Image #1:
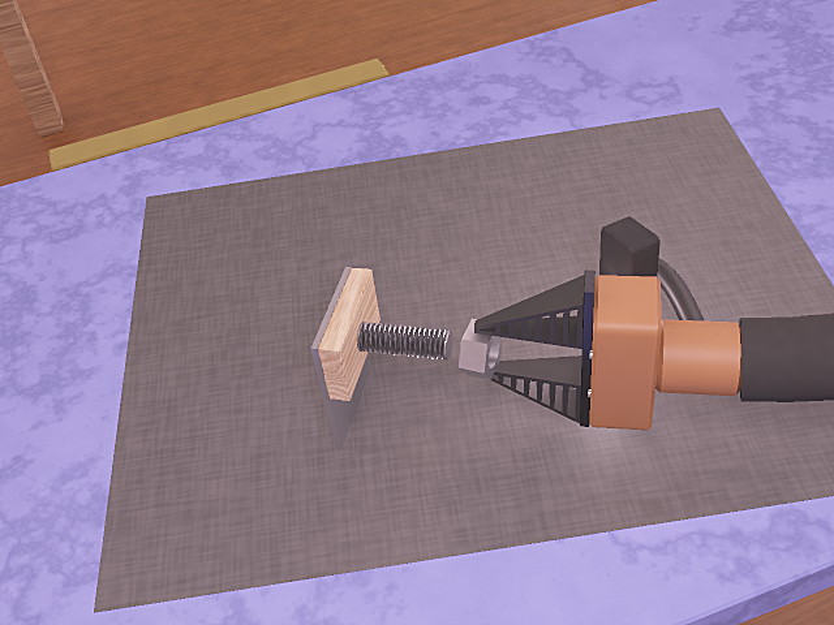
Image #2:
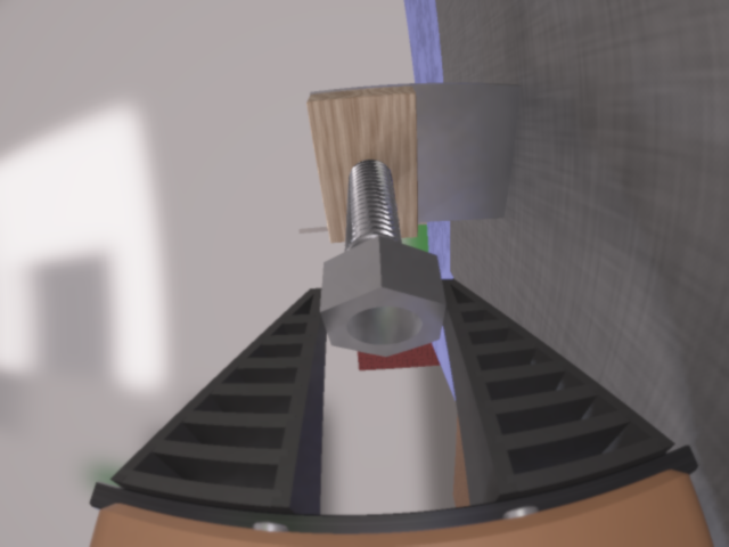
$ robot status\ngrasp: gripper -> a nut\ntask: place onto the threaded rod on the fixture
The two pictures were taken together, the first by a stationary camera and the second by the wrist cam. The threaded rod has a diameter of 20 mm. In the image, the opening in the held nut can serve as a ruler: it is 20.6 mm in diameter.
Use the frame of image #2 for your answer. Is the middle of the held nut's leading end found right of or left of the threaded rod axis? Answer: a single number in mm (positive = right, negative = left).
2.0
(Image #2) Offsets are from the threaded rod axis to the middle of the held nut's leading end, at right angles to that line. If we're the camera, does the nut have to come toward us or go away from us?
away from us
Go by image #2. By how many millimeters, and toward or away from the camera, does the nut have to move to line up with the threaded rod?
2.2 mm away from the camera.
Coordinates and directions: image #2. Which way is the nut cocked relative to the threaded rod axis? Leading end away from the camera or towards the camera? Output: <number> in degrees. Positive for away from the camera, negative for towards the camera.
-9
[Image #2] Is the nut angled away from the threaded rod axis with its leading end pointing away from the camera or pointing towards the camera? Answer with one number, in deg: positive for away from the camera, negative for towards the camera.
-9
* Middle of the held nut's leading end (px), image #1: (468, 346)
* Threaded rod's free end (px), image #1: (449, 345)
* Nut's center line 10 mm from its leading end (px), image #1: (483, 349)
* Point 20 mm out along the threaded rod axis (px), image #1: (481, 348)
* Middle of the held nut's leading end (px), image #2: (381, 278)
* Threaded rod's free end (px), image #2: (374, 259)
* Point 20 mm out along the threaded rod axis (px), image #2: (376, 304)
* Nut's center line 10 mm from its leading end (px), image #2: (383, 306)
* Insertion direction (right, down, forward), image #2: [0.00, -0.68, 0.74]
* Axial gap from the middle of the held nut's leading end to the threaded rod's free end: 11.3 mm
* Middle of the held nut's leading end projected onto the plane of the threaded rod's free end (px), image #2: (380, 254)
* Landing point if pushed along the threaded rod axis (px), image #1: (450, 344)
